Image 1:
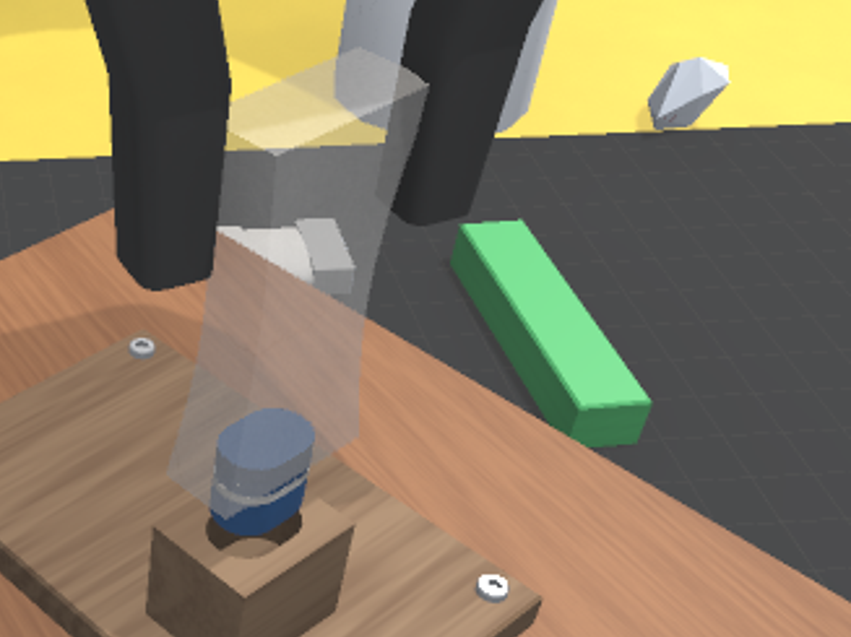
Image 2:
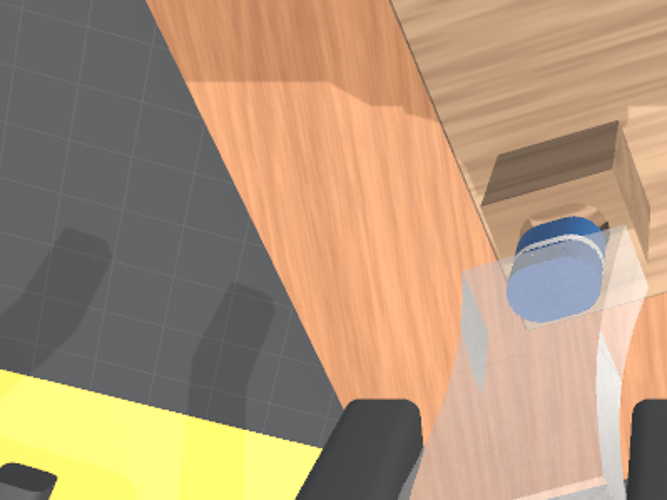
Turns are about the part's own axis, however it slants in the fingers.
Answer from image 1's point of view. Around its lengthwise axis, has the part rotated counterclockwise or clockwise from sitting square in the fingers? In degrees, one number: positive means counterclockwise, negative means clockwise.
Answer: 17
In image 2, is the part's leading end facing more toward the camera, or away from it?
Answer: Away
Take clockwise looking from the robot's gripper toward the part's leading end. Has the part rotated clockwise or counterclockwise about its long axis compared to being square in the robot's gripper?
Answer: Counterclockwise
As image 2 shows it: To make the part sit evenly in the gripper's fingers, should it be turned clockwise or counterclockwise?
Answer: Clockwise
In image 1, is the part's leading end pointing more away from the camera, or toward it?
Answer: Away
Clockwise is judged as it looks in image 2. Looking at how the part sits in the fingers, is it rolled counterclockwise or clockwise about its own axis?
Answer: Counterclockwise
